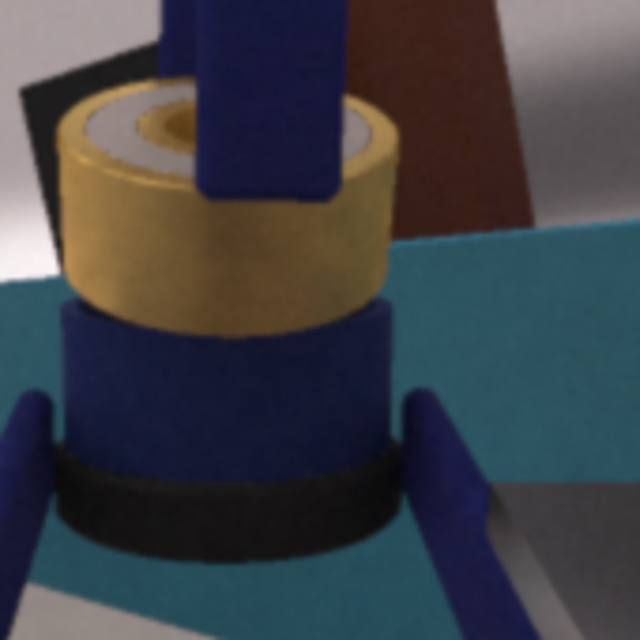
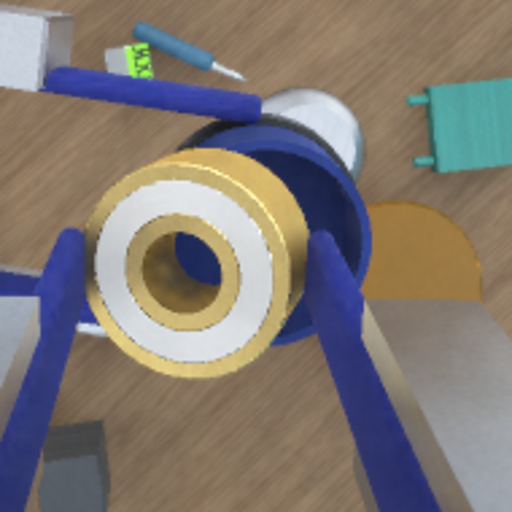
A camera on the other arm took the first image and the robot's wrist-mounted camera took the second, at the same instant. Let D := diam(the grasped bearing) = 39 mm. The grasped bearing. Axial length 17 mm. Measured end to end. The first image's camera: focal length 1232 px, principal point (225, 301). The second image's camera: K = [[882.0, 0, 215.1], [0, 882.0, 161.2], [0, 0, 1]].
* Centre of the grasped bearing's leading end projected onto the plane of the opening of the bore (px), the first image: (225, 316)
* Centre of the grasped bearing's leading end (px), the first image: (225, 258)
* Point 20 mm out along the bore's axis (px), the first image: (225, 149)
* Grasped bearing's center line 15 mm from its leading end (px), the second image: (185, 270)
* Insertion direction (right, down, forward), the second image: [-0.04, -0.20, 0.98]
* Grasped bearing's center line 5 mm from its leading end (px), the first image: (226, 221)
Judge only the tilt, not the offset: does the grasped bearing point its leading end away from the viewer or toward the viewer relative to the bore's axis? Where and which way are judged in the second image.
Away
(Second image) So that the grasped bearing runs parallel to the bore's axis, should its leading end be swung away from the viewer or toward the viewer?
Toward
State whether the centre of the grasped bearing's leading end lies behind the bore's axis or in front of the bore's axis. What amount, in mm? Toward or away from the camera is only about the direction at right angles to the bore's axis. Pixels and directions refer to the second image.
In front, 4 mm
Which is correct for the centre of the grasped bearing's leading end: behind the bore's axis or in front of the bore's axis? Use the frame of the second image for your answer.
In front
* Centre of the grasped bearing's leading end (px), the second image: (210, 248)
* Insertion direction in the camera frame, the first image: [0.01, 0.99, 0.14]
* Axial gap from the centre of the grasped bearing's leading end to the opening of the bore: 7 mm
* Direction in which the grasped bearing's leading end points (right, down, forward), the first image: [-0.02, 0.89, 0.46]
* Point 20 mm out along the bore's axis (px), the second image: (274, 279)
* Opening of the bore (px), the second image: (264, 246)
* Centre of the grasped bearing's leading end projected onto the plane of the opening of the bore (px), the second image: (209, 237)
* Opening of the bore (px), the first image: (226, 303)
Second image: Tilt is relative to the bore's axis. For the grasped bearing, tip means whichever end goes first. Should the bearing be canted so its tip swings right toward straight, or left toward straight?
Left
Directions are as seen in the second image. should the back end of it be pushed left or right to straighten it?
right
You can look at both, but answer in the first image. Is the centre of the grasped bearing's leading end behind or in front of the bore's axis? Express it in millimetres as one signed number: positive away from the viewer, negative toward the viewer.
-11
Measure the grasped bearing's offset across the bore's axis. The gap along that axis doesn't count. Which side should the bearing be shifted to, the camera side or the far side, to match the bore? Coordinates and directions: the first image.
The far side, 11 mm.
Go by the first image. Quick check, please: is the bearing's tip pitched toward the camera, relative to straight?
No
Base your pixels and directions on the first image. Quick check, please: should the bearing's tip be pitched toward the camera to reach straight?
Yes
